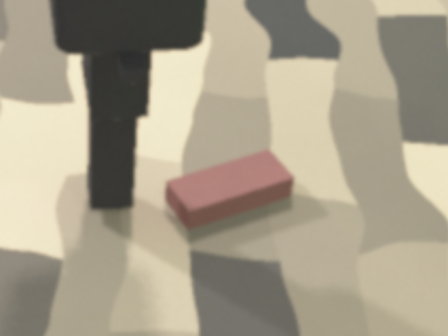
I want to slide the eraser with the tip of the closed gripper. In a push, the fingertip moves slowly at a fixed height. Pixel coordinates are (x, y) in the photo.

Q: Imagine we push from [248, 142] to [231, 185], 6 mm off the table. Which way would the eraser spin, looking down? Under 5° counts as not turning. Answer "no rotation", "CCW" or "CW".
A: CW
